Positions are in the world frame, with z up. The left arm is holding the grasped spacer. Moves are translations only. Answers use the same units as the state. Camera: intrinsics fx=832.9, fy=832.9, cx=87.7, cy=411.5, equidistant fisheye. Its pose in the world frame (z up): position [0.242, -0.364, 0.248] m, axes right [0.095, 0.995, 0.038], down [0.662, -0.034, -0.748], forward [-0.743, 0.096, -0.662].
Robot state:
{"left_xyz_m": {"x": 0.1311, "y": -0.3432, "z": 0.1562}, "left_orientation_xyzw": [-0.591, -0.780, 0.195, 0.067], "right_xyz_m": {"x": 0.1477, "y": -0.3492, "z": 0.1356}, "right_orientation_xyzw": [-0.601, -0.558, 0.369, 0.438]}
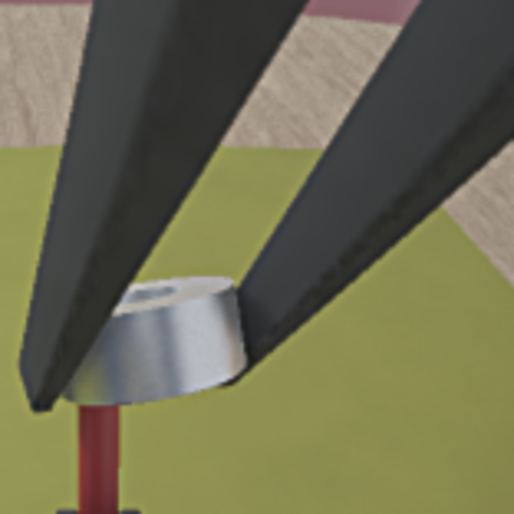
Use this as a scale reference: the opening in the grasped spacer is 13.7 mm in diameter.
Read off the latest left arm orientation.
[-0.591, -0.780, 0.195, 0.067]
